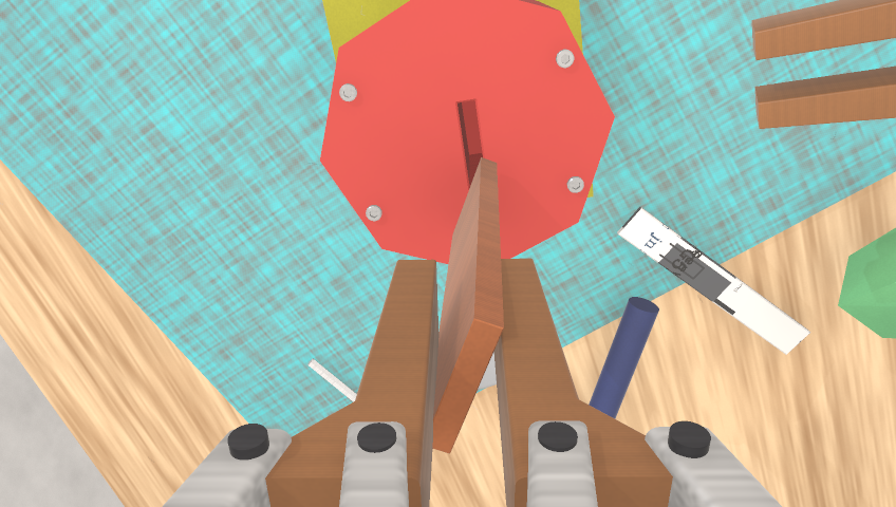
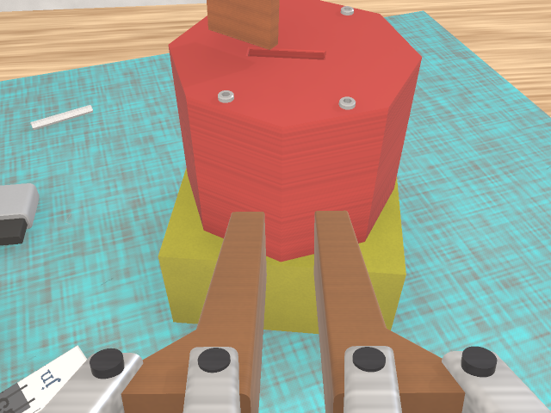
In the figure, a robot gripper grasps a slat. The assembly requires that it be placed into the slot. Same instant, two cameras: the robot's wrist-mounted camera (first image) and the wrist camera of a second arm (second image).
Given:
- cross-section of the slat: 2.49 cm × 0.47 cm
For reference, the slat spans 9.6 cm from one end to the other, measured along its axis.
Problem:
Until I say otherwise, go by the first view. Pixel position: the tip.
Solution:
(474, 199)

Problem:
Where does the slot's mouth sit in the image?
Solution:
(472, 145)

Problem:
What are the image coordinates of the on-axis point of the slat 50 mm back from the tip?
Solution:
(469, 269)

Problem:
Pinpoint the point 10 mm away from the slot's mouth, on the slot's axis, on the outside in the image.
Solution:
(472, 154)

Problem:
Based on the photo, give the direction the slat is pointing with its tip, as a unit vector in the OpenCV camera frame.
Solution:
[0.06, -0.38, 0.92]

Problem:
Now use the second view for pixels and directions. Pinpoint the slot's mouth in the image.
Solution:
(286, 53)

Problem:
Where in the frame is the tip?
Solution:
(242, 37)

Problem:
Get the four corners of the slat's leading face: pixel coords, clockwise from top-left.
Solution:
(208, 29), (216, 24), (278, 44), (270, 50)

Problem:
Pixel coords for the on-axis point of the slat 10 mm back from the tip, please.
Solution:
(242, 7)

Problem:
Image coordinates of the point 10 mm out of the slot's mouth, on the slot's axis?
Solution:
(286, 25)

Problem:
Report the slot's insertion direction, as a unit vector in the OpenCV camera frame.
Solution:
[0.00, 0.71, 0.71]

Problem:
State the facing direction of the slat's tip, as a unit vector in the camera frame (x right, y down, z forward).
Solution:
[-0.02, 0.73, 0.69]

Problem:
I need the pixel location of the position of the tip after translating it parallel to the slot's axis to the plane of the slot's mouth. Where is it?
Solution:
(243, 48)

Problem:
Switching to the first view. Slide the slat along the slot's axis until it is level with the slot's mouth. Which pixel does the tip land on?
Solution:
(474, 194)

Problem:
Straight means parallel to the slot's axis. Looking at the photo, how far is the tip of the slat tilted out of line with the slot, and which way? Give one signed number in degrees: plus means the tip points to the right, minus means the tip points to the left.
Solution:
2°

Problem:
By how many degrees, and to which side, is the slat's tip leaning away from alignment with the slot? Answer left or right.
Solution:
2 degrees, right

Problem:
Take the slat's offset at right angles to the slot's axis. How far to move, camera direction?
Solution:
14.8 mm toward the camera.

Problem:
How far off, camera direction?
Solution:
14.8 mm too far from the camera.

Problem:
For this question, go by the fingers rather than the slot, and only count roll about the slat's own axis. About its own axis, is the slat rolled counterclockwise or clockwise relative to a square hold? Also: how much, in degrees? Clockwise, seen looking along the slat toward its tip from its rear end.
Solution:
clockwise, 20 degrees

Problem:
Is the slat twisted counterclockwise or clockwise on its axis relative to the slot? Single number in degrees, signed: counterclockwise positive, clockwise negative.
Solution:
-28

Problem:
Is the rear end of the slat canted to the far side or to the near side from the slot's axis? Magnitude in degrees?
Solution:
near side, 1 degree

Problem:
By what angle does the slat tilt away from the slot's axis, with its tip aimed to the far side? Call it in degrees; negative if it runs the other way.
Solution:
+1

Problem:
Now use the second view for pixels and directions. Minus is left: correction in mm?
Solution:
14.4 mm

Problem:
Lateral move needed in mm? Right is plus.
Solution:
14.4 mm
